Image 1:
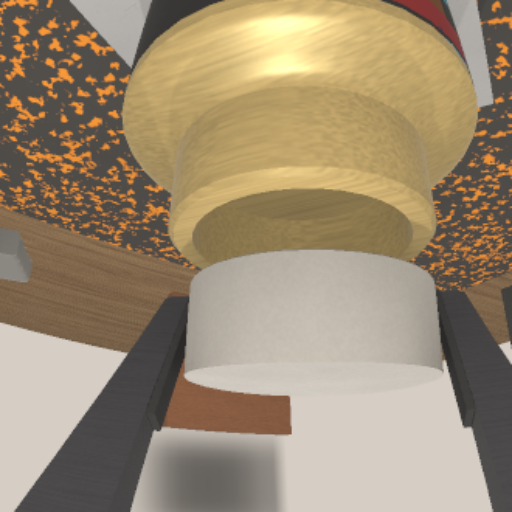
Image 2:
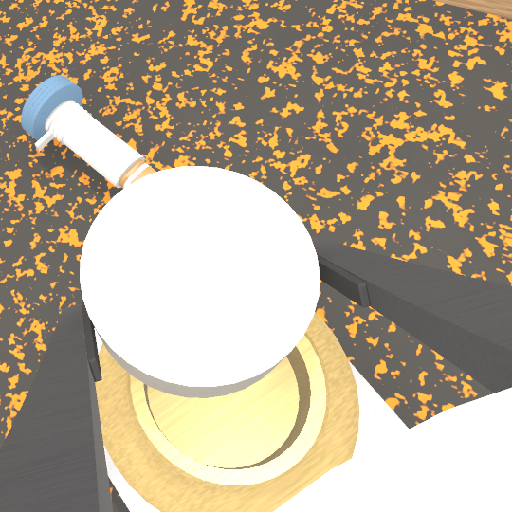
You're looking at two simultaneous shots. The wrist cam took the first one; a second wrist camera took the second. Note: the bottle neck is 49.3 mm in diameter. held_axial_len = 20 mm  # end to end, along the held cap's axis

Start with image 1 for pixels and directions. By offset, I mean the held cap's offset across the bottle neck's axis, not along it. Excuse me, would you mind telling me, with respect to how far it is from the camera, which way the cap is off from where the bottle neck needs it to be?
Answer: Too far from the camera
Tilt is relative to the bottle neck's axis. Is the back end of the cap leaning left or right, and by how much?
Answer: Left, 2°
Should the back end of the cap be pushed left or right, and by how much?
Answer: Right, 2°
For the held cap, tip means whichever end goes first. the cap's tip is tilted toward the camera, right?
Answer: yes
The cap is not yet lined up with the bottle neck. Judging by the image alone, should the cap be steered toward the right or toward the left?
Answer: Toward the left
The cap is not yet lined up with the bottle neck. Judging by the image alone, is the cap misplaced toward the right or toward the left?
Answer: Toward the right
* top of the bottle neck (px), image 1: (303, 245)
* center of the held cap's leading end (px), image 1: (312, 294)
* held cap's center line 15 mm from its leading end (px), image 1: (313, 359)
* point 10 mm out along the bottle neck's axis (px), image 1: (304, 296)
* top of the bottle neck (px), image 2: (224, 382)
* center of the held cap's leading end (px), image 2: (191, 292)
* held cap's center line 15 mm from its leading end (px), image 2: (193, 274)
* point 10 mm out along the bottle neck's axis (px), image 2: (227, 378)
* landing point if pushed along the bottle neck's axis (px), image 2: (191, 293)
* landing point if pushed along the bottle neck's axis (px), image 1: (312, 289)
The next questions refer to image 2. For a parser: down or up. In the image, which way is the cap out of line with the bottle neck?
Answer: up
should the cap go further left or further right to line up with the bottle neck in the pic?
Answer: further right
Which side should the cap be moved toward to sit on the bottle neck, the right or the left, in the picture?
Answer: right
